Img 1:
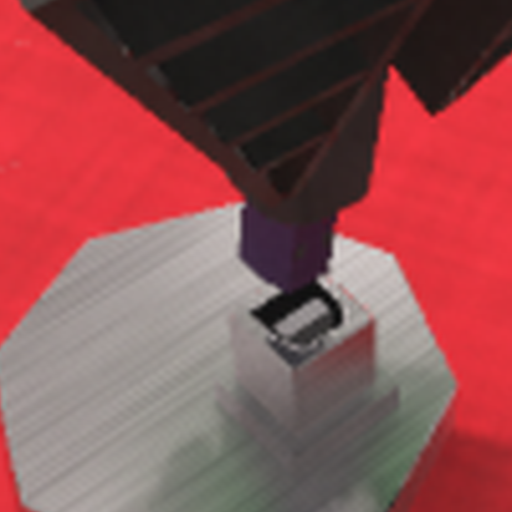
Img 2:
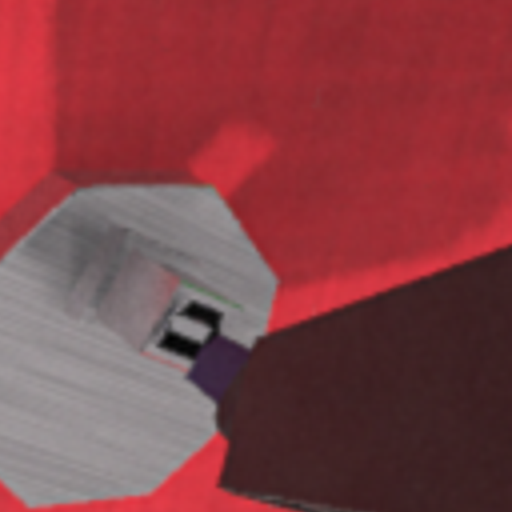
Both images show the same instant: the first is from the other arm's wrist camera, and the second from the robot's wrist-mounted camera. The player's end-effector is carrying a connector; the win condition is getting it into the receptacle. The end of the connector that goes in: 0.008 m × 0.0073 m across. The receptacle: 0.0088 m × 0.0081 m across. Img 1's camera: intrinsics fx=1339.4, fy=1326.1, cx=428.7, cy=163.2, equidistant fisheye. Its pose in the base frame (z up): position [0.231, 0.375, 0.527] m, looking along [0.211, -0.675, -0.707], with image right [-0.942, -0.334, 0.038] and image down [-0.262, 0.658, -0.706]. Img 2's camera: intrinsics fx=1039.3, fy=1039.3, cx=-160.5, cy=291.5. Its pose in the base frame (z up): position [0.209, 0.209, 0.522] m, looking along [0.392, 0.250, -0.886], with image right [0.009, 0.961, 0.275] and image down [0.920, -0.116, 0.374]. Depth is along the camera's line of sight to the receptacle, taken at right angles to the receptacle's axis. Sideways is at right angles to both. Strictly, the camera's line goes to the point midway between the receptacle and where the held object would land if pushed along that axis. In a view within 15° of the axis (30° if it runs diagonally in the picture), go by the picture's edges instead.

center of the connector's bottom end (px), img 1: (287, 264)
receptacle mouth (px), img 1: (301, 313)
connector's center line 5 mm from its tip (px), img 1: (291, 230)
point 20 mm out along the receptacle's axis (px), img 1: (295, 190)
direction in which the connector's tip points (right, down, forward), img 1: [-0.15, 0.77, 0.62]
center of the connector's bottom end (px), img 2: (221, 364)
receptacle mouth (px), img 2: (193, 331)
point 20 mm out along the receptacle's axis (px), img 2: (288, 398)
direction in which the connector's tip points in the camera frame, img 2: [-0.14, -0.32, 0.94]
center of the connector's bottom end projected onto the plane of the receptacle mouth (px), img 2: (189, 341)
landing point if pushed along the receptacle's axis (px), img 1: (290, 307)

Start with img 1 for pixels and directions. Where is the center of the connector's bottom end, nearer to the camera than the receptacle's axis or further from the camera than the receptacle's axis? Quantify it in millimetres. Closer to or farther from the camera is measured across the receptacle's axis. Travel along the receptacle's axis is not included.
further, 1 mm

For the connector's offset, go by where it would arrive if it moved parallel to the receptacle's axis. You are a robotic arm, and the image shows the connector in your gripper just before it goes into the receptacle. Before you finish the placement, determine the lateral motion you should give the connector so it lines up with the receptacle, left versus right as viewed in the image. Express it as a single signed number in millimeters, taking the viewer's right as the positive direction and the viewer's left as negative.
+1 mm

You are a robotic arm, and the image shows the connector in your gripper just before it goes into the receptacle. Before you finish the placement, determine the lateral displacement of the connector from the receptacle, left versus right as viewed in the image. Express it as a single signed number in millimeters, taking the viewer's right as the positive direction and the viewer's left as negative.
-1 mm
